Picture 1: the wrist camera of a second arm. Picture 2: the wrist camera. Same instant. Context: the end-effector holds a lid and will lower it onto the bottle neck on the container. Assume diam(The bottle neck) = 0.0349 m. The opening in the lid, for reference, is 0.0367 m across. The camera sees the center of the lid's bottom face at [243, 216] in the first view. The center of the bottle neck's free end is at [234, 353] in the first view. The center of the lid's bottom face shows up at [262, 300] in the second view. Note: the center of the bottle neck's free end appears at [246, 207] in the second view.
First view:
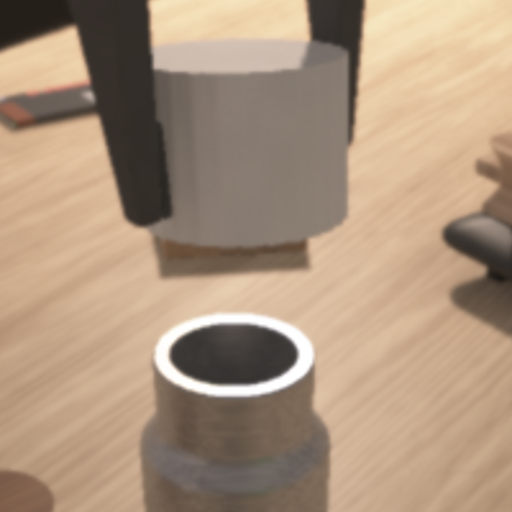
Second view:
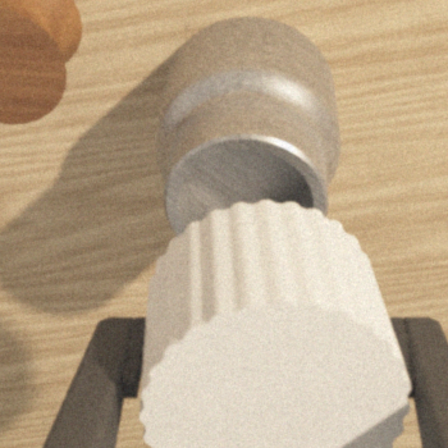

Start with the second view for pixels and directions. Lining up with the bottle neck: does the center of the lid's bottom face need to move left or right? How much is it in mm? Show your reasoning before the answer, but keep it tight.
Leading end at [262, 300], bottle neck at [246, 207]
Gap along the axis ≈ 29.6 mm
Pushed straight on, it lands at [263, 206]
Its miss has a component of 17.0 px right
Scale that way ≈ 4.75 px/mm
Offset = 17.0 / 4.75 = 3.6 mm
So: left, 3.6 mm
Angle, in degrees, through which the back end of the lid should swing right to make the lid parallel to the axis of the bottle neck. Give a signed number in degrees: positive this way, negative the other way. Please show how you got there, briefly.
Leading end at [262, 300]
30 mm back along its center line: [276, 411]
If it were straight, that would be at [261, 429]
The difference has a component of 14.7 px right
At about 6.45 px/mm, that's 14.7 / 6.45 = 2.3 mm
Its back end leans asin(2.3 / 30) = 4° that way, so its leading end points left
So: -4
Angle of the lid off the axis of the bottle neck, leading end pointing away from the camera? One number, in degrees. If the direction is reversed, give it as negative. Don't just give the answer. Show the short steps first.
If it were straight, the lid would be seen about 42° from end-on
It's seen about 35° from end-on
Its back end leans 42 - 35 = 7° towards the camera, so its leading end points away from the camera
So: +7
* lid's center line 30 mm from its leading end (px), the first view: [236, 56]
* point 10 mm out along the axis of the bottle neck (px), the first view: [233, 311]
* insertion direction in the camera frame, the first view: [-0.02, 0.77, 0.63]
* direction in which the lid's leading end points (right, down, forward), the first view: [0.01, 0.86, 0.51]
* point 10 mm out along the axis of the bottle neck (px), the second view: [244, 236]
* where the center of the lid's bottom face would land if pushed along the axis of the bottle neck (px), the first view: [245, 346]
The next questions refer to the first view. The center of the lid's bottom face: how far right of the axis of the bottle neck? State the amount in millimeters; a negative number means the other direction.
+2.4
